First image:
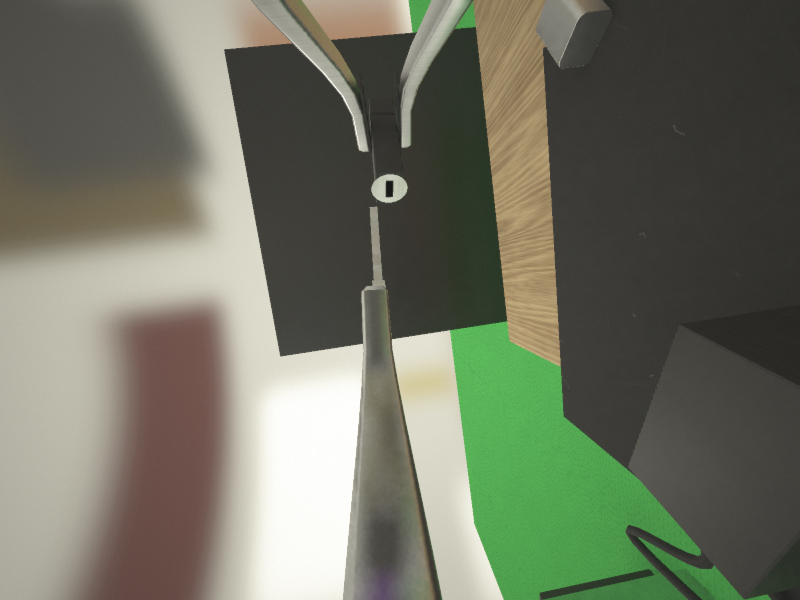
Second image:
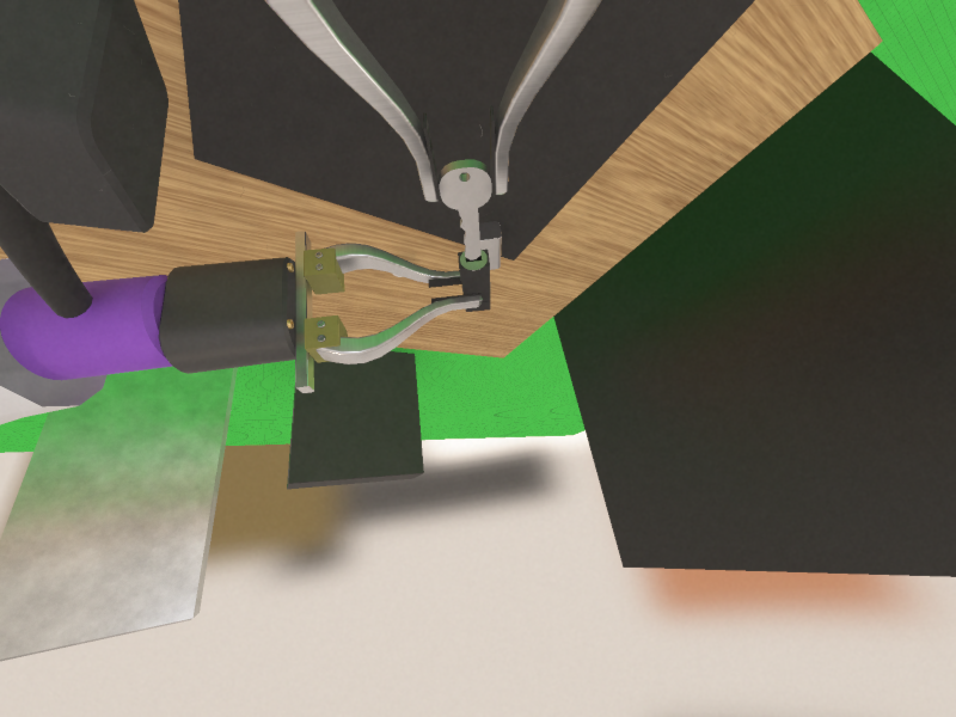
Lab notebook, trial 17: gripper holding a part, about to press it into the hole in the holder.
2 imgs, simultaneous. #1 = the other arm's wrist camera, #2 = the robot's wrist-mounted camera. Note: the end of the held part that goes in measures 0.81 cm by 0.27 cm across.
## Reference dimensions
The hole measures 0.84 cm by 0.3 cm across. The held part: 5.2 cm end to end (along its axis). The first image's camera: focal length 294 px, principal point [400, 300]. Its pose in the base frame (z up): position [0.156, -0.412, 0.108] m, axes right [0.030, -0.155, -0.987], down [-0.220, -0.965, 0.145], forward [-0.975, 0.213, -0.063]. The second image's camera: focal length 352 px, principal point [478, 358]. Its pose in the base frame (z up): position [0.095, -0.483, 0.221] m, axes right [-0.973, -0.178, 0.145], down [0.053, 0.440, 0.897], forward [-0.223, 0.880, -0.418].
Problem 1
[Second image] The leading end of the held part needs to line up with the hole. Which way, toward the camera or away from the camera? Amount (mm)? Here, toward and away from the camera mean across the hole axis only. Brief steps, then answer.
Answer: The second image: tip at [472, 257], hole at [473, 259]
The first image: tip at [373, 209], hole at [389, 189]
Let g be the gap along the axis, d the offset away from the second image's camera, and s the offset to the right in the second image
s ≈ -0.4 mm
In the second image it looks 0.8 mm out along the axis: 0.61 g + 0.8 d = 0.8
In the first image it looks -6.8 mm across the axis (right is positive): 0.99 d - 0.12 s = -6.8
Solving: g = 10.4 mm, d = -6.9 mm
Answer: Away, 6.9 mm
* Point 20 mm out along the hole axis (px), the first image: [394, 229]
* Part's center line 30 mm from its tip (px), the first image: [377, 278]
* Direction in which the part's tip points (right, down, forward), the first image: [-0.09, -0.89, 0.44]
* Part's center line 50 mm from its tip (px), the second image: [463, 168]
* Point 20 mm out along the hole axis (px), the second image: [471, 232]
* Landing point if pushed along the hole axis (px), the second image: [473, 270]
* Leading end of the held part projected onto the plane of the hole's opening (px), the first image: [371, 188]
